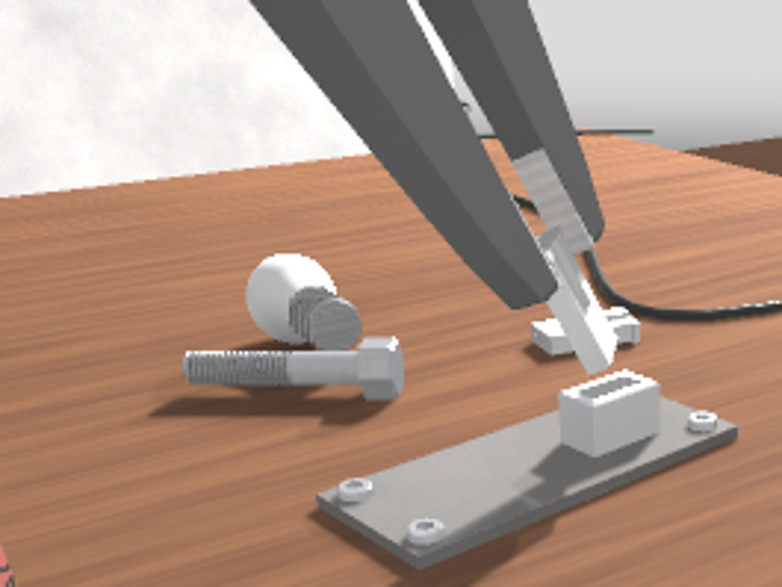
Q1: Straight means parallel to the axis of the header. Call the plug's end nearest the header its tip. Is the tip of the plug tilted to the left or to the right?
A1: The tip is tilted to the right.
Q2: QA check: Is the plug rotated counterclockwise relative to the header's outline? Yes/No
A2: Yes
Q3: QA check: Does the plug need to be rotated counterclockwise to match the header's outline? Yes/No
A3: No
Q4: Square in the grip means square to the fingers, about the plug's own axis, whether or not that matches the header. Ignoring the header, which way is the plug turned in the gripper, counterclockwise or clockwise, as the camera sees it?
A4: It's turned counterclockwise in the gripper.
